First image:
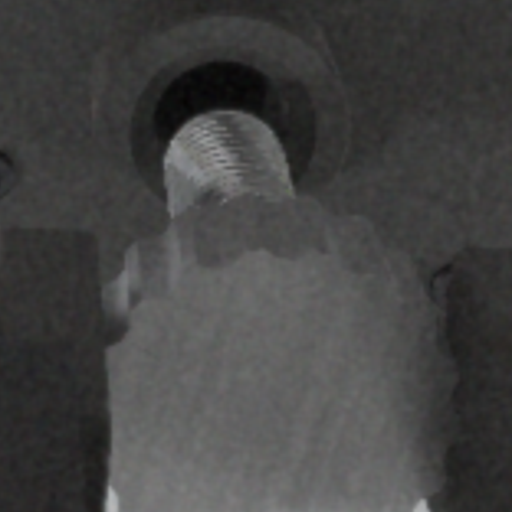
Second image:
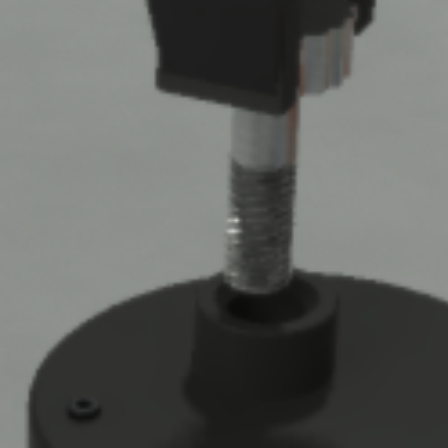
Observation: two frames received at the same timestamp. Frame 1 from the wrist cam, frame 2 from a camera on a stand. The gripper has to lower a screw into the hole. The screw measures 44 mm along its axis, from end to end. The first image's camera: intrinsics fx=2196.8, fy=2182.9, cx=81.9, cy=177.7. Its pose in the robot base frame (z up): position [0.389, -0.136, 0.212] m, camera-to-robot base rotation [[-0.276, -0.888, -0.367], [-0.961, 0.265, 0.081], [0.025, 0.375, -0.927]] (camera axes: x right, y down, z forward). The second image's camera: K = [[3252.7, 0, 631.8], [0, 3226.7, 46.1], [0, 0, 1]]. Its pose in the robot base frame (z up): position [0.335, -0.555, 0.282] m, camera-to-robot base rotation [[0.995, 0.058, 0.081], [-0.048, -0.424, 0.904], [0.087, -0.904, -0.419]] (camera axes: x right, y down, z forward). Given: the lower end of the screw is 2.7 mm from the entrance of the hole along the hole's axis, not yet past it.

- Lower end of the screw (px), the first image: [224, 163]
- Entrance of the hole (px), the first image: [223, 133]
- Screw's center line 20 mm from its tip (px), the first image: [243, 263]
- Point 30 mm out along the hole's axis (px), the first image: [259, 285]
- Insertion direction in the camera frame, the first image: [-0.03, -0.38, 0.93]
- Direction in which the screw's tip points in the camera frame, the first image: [-0.01, -0.38, 0.93]
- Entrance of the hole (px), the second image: [267, 297]
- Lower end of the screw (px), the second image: [257, 279]
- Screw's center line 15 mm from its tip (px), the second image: [262, 189]
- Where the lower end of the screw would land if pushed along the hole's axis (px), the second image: [257, 295]
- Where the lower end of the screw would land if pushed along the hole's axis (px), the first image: [221, 151]

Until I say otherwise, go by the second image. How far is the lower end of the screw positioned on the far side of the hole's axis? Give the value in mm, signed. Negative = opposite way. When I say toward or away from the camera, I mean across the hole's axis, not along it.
0.6

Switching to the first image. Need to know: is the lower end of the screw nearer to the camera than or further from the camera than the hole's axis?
Further

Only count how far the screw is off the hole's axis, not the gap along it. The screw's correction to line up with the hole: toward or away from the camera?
Toward
